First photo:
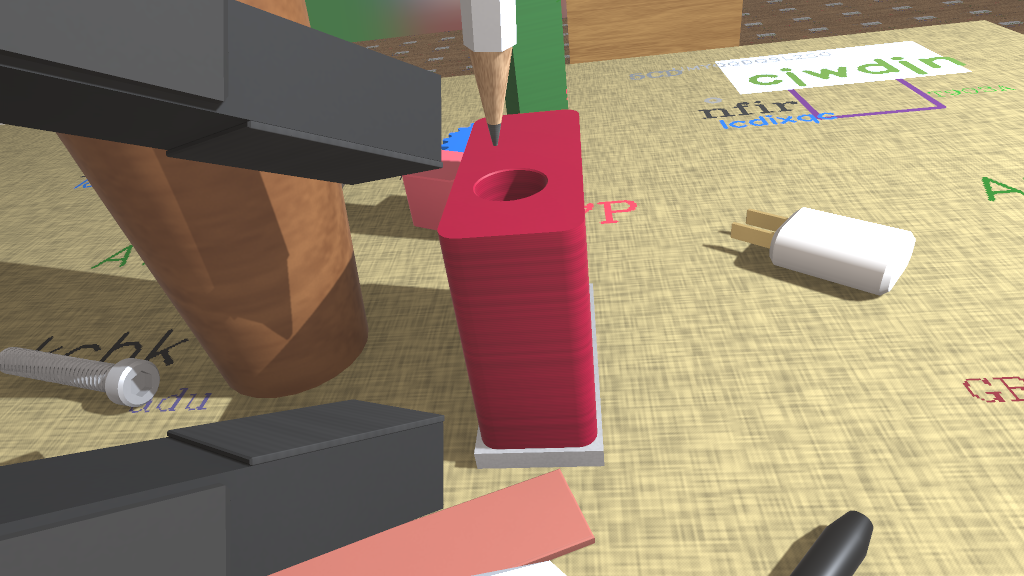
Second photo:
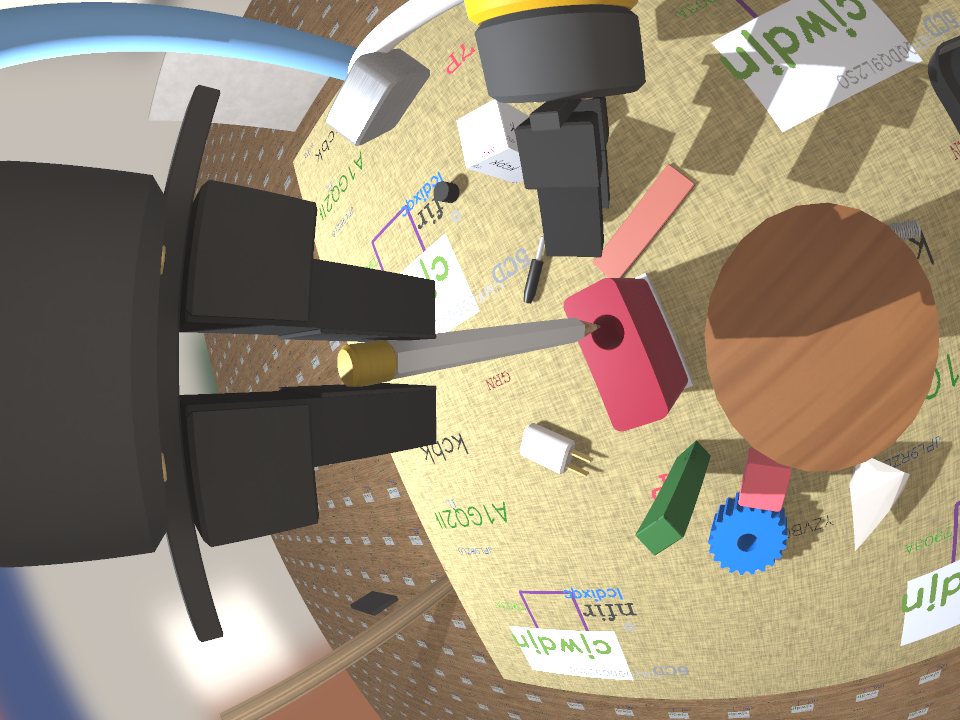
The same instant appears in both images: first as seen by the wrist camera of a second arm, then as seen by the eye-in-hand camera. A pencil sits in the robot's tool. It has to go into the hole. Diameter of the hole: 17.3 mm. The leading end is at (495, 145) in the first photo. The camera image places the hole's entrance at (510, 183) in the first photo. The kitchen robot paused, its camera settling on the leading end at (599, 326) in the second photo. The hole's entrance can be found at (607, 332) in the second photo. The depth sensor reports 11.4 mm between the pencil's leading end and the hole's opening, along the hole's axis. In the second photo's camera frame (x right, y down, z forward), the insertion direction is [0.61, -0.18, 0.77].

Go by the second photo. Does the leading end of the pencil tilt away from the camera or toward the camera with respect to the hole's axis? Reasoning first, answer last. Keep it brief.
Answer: If it were straight, the pencil would be seen about 22° from end-on
It's seen about 28° from end-on
Its back end leans 28 - 22 = 6° away from the camera, so its leading end points toward the camera
Answer: Toward
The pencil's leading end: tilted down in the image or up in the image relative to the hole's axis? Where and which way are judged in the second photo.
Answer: Down
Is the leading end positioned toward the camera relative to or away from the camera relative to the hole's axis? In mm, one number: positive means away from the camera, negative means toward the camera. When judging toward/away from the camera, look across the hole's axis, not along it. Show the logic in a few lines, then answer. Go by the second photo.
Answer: The second photo: leading end at (599, 326), hole at (607, 332)
The first photo: leading end at (495, 145), hole at (510, 183)
Let g be the gap along the axis, d the offset away from the second photo's camera, and s the offset downward in the second photo
s ≈ -4.0 mm
In the second photo it looks 2.8 mm out along the axis: 0.36 g + 0.93 d + 0.03 s = 2.8
In the first photo it looks 8.9 mm out along the axis: 0.91 g - 0.1 d + 0.4 s = 8.9
Solving: g = 11.4 mm, d = -1.3 mm
Answer: -1.3
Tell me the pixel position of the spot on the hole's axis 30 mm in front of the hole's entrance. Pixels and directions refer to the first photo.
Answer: (493, 54)
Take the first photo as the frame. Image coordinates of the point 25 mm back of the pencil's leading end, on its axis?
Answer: (489, 28)
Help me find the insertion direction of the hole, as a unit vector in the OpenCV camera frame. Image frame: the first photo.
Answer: [0.12, 0.82, 0.56]
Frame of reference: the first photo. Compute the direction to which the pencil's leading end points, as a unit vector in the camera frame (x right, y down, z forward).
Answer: [0.03, 0.78, 0.63]
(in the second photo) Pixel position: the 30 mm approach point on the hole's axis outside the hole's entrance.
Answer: (584, 340)
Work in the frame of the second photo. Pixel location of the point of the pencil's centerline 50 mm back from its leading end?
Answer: (535, 336)
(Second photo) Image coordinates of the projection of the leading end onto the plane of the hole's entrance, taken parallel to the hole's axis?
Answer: (607, 323)
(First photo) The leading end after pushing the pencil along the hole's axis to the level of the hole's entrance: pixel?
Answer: (501, 191)
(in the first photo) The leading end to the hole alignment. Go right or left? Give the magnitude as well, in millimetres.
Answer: Right, 2.2 mm
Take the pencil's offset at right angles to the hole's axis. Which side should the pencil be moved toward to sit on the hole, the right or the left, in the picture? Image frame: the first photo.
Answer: right
